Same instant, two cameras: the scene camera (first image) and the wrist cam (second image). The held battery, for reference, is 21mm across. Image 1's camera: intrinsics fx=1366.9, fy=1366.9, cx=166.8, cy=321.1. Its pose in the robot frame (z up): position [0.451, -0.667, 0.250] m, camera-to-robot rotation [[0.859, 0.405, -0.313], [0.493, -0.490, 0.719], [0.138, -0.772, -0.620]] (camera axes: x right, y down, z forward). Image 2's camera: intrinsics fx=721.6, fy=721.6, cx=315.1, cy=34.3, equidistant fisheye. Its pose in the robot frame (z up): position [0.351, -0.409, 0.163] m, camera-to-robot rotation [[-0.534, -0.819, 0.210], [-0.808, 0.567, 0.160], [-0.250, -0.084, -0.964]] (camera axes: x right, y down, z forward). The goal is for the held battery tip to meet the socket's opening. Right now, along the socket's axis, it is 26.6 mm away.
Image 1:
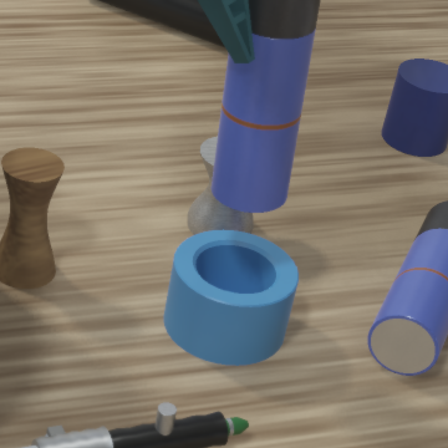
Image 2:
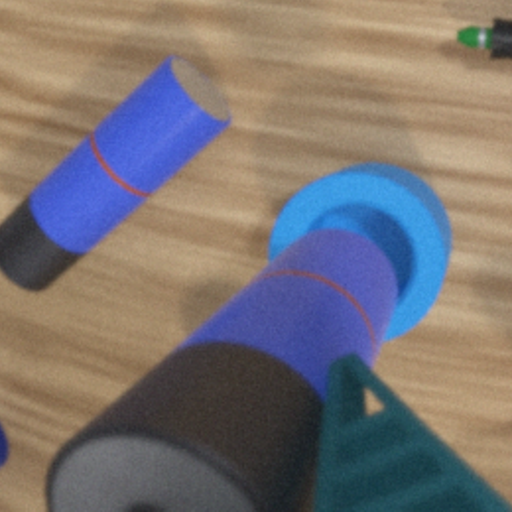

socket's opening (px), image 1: [236, 266]
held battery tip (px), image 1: [248, 193]
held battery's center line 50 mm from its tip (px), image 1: [274, 24]
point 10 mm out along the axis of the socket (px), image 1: [242, 237]
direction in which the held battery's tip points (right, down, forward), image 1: [-0.09, 0.79, 0.60]
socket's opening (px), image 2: [354, 261]
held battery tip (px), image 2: [334, 288]
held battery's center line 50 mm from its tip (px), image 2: [237, 429]
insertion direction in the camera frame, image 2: [0.25, 0.08, 0.96]
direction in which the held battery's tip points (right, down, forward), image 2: [0.22, 0.04, 0.97]
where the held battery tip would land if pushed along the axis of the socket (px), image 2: [364, 255]
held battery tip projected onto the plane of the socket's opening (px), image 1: [232, 270]
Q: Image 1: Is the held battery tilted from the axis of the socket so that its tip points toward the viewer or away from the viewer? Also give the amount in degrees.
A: toward, 1.1°
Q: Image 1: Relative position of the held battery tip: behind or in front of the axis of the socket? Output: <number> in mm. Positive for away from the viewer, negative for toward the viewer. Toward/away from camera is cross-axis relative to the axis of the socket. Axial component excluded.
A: -2.4
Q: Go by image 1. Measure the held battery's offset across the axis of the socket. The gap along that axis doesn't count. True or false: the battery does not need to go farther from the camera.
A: False
